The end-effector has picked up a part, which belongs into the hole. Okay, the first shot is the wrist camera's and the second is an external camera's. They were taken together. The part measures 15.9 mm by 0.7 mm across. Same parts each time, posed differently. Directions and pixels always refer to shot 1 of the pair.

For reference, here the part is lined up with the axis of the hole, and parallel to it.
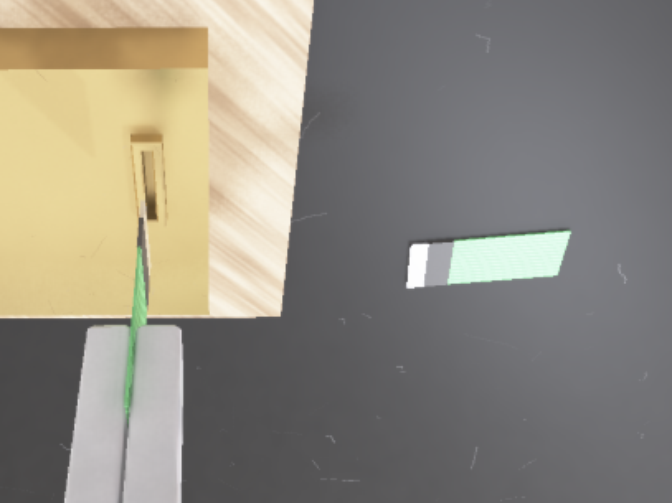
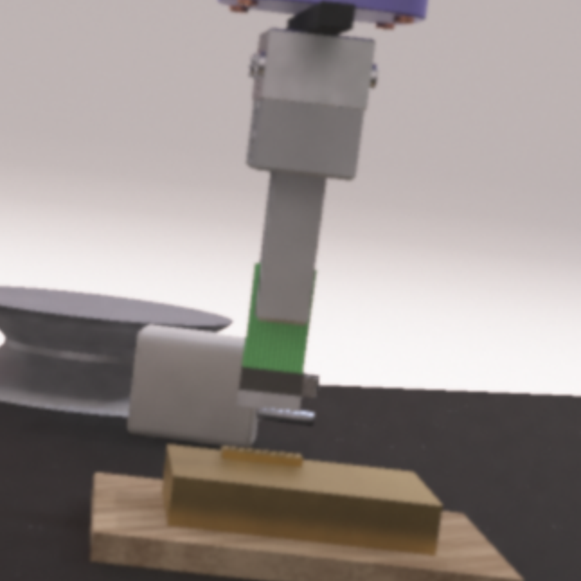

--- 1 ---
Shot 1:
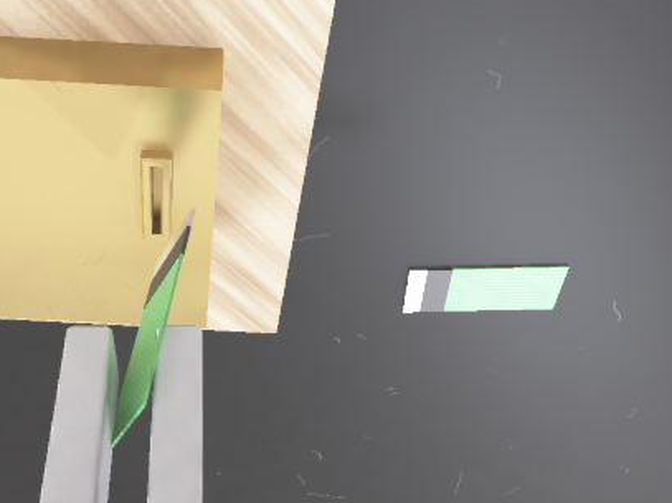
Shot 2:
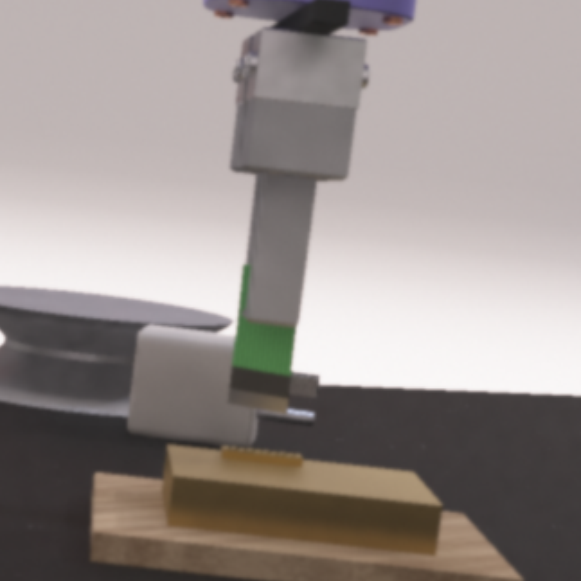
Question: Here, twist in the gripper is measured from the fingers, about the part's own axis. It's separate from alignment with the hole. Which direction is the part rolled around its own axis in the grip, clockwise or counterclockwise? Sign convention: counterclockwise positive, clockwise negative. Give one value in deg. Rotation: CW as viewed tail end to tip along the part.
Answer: -24

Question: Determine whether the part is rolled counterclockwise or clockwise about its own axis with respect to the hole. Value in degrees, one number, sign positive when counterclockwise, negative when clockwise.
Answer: -22

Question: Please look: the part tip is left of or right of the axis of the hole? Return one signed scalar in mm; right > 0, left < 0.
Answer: +3.9

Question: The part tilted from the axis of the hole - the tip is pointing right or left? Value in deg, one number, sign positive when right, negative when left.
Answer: +7

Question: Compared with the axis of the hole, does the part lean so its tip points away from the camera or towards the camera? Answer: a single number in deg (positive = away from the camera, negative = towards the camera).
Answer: +1

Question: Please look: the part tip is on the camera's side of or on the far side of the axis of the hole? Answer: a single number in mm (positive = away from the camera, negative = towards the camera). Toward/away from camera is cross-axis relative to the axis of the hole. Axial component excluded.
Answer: -2.6

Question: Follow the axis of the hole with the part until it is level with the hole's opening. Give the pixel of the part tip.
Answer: (179, 195)

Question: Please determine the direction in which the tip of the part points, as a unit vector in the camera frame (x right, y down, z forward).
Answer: [0.16, -0.67, 0.73]

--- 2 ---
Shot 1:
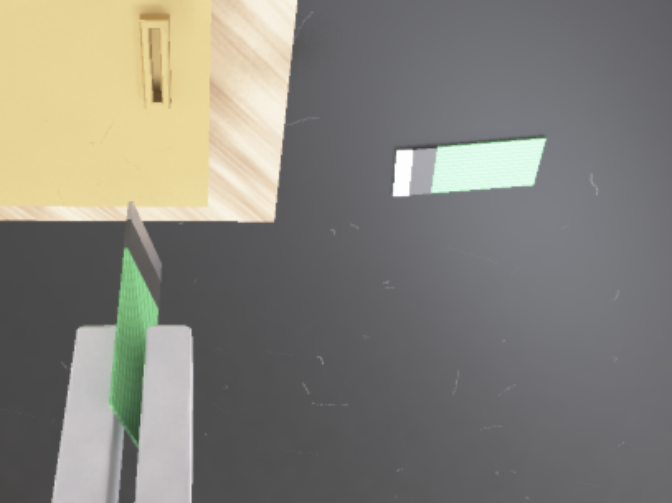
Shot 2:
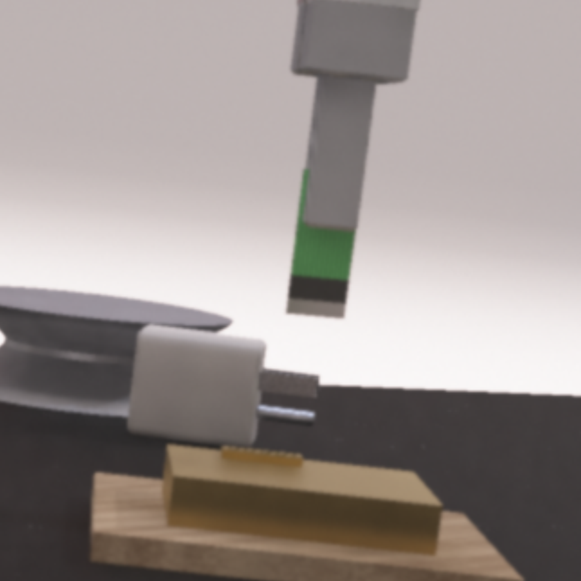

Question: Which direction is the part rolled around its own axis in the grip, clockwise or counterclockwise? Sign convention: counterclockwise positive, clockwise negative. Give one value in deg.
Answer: +14

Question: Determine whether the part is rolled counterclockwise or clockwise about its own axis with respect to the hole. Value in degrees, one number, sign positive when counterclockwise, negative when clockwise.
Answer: +15

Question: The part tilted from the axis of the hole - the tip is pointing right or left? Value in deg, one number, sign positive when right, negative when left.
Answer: 0

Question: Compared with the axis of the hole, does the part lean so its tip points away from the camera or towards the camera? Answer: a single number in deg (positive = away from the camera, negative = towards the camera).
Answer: 0

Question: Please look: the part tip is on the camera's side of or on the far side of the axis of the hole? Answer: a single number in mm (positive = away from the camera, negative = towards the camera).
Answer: +8.8

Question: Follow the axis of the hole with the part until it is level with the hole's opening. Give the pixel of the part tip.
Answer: (155, 104)

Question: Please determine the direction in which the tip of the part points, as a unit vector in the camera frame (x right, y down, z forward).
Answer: [-0.01, -0.70, 0.72]

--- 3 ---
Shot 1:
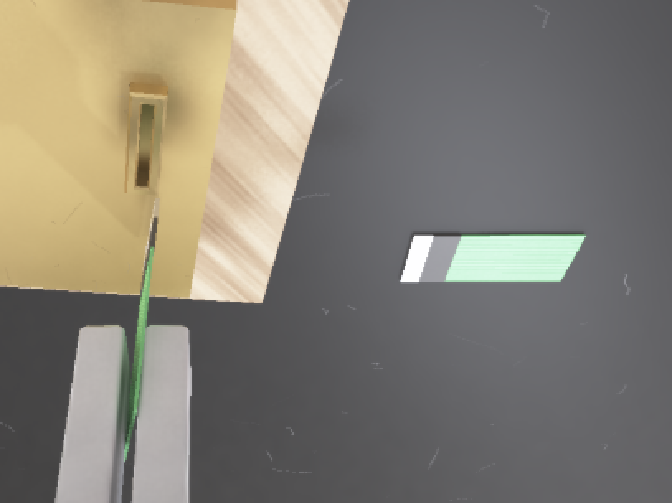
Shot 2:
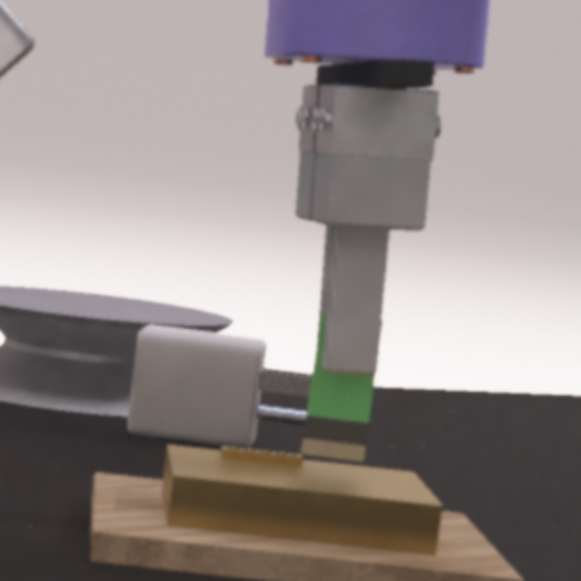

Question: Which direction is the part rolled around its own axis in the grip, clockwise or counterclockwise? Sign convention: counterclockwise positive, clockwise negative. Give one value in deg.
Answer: -10

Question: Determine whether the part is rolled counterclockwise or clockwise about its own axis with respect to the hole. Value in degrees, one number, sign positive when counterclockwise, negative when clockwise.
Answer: -3

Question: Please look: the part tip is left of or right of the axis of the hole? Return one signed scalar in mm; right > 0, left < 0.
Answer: +2.1

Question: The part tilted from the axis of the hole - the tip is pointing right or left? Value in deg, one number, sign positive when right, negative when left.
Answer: +2

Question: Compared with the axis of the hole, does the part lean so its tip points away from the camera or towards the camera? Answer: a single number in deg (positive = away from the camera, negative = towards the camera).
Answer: 0

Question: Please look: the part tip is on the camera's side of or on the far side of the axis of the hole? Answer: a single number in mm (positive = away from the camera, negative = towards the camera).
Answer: +18.1

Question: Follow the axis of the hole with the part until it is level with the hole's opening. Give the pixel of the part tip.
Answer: (151, 228)

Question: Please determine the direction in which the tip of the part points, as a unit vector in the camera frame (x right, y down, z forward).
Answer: [0.03, -0.73, 0.68]

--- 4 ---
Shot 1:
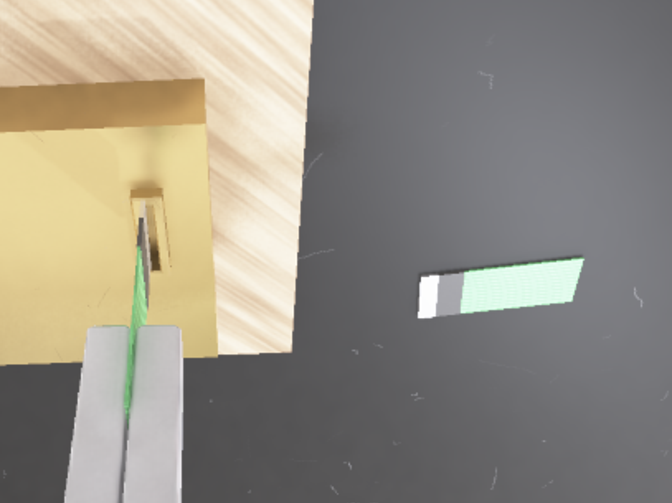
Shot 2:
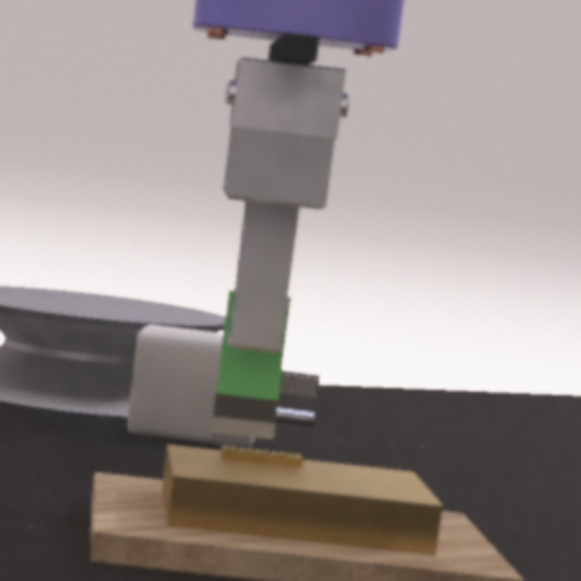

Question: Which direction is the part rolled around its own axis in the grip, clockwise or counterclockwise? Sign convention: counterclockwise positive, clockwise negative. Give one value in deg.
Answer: 0

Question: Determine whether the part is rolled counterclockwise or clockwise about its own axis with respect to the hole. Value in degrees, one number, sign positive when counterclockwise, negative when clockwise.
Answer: -2

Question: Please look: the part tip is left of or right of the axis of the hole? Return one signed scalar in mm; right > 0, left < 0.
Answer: -1.0

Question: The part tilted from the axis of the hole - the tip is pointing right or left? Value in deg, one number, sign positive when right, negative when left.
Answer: +1

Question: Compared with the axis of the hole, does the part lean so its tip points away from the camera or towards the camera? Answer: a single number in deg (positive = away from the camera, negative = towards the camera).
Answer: 0

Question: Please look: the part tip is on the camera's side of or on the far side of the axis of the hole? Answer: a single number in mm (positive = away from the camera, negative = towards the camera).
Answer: -5.6

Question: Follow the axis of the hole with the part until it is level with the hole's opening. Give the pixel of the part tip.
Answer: (146, 218)

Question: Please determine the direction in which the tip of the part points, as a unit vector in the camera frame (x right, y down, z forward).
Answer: [-0.01, -0.70, 0.72]
